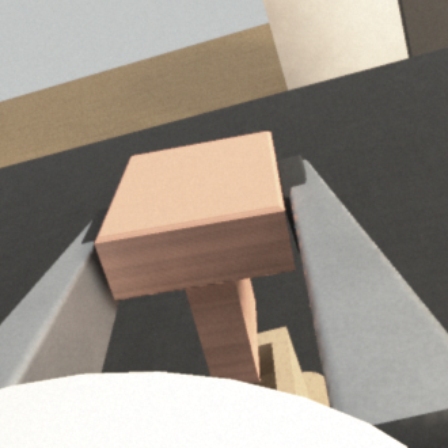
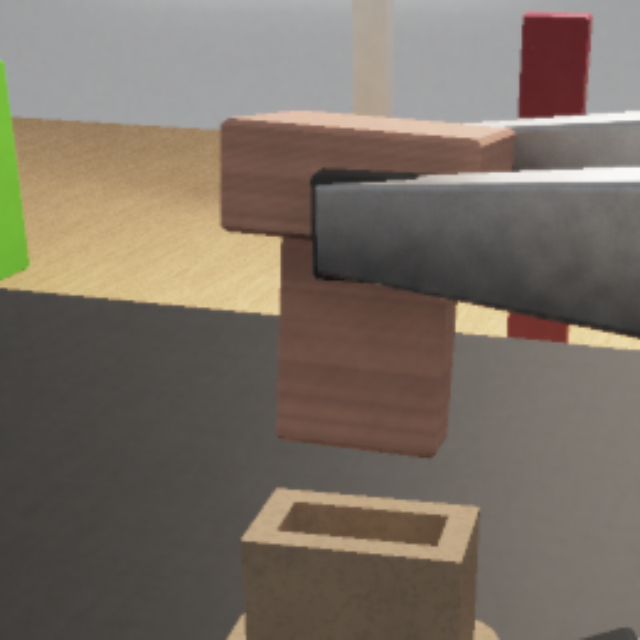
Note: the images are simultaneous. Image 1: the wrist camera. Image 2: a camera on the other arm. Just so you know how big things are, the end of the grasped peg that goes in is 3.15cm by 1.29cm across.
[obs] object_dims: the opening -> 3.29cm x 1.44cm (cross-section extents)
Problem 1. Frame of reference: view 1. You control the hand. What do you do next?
Tilt the grasped peg's top 5° left and 3° to the far side, pivoting on its tip. Then guide it straight in.
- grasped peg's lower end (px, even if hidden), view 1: [237, 344]
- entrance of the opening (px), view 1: [254, 386]
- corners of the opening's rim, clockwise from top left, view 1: [232, 352], [271, 342], [281, 427], [233, 439]
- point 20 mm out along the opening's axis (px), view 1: [236, 339]
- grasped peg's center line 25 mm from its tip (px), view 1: [220, 280]
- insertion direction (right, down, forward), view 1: [0.29, 0.90, 0.33]
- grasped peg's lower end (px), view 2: [362, 441]
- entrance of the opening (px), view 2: [363, 523]
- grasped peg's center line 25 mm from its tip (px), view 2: [369, 315]
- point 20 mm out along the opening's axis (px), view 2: [363, 431]
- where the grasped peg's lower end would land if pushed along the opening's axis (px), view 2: [362, 523]
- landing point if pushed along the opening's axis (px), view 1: [253, 386]
